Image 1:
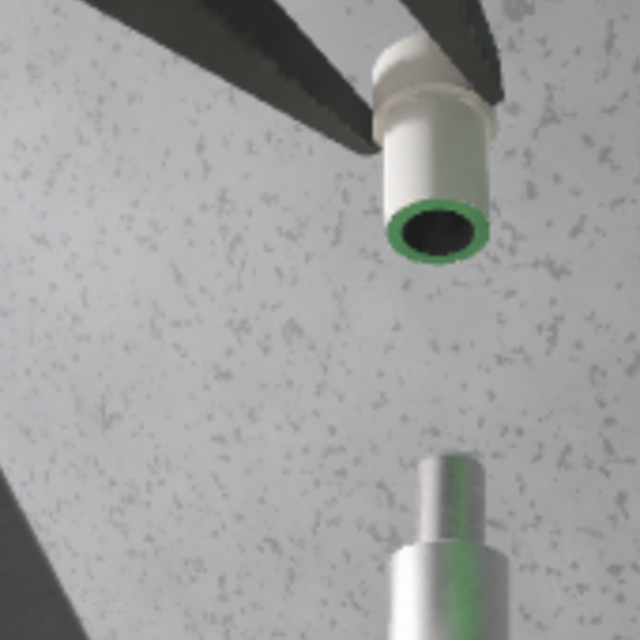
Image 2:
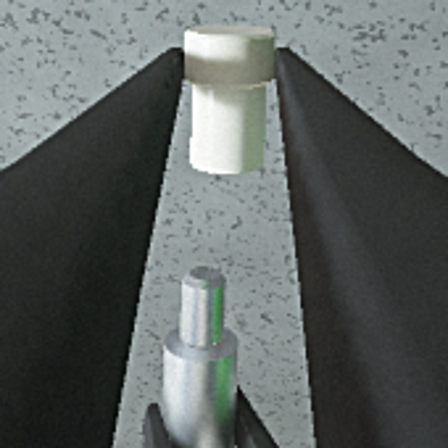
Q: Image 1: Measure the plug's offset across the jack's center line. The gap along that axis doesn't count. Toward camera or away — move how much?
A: 11.4 mm toward the camera.
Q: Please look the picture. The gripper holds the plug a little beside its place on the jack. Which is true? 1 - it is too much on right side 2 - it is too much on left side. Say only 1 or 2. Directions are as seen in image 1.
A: 1
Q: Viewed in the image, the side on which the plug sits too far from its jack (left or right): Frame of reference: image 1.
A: Right
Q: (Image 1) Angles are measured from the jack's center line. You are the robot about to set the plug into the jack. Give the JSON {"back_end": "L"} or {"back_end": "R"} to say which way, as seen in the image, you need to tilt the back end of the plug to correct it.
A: {"back_end": "R"}
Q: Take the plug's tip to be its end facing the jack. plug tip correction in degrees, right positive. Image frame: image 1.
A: -2.1
